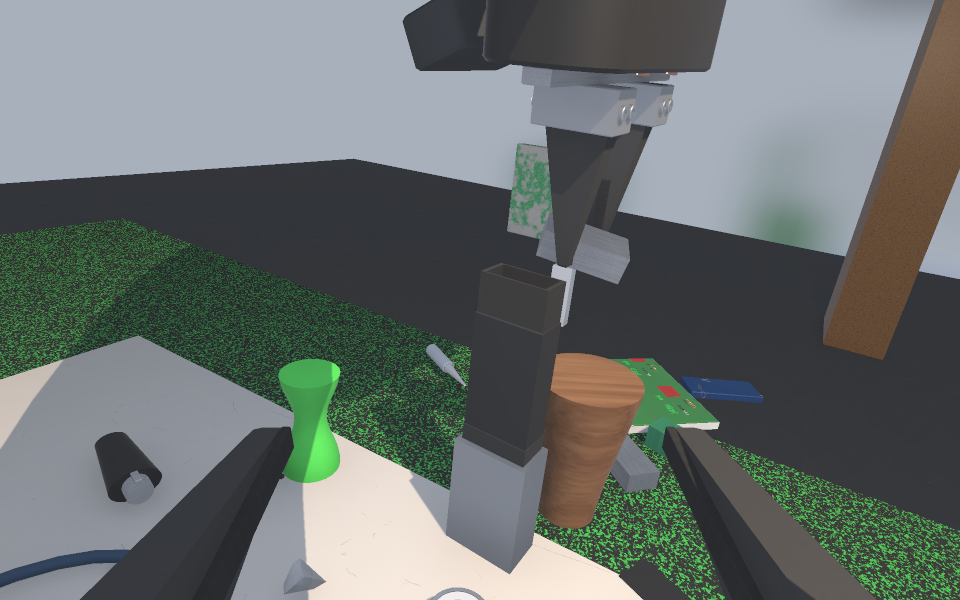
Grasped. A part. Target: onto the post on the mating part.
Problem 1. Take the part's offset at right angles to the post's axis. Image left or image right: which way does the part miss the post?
Image right
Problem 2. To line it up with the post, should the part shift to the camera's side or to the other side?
the camera's side
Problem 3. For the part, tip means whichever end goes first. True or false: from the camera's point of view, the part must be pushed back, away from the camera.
False
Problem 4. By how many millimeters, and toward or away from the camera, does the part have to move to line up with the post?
17.9 mm toward the camera.
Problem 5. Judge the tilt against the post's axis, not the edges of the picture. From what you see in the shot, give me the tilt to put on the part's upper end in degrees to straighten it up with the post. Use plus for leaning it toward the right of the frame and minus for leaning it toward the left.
-13°
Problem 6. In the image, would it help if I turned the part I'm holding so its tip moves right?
Yes
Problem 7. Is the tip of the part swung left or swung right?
It's swung left.
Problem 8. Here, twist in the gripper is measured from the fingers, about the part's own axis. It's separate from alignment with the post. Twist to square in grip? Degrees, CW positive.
+25°
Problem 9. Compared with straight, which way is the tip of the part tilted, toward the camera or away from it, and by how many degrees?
Away from the camera, 11°
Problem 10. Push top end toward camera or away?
away
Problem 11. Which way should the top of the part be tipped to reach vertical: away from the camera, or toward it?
away
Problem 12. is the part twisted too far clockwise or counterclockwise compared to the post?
counterclockwise
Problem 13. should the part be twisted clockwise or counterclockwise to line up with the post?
clockwise
